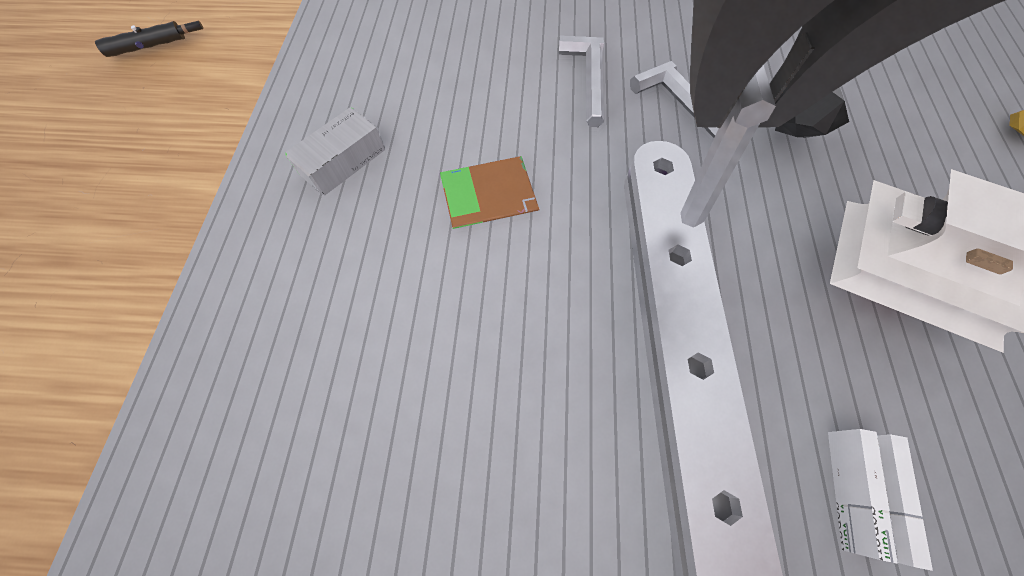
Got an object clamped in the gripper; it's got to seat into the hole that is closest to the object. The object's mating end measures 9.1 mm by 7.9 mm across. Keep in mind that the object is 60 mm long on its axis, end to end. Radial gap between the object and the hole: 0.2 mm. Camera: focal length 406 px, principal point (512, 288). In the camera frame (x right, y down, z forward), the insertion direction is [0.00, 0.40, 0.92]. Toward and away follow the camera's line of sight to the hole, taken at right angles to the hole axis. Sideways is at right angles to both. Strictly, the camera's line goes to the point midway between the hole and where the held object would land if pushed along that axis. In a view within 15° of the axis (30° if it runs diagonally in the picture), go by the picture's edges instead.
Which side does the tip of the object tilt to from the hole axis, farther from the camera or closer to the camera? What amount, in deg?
Farther, 5 degrees
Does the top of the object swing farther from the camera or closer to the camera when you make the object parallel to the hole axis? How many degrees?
Farther, 5 degrees
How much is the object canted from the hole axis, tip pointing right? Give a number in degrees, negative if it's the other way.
5
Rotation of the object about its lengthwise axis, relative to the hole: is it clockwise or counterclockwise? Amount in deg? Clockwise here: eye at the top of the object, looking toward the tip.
Clockwise, 2 degrees
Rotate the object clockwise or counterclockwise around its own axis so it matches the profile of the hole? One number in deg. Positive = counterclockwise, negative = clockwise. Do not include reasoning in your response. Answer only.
2
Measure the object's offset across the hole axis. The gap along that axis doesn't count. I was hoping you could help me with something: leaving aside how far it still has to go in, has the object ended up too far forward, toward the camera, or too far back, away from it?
back
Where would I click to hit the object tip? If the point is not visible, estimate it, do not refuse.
(691, 218)
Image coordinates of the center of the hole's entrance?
(680, 255)
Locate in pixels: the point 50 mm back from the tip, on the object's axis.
(743, 116)
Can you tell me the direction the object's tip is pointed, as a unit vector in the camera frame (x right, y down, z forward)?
[0.13, 0.39, 0.91]
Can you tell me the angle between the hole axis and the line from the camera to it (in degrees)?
35 degrees
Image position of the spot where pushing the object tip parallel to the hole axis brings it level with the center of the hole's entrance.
(683, 229)
